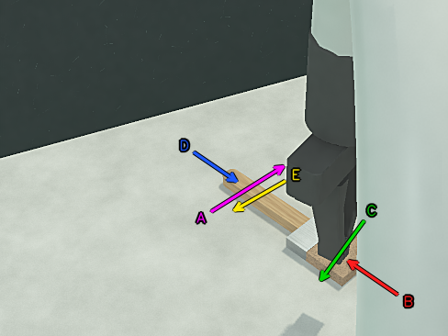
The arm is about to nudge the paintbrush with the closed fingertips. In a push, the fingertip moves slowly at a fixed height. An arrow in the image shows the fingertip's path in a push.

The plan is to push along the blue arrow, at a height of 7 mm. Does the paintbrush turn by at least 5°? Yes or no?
No
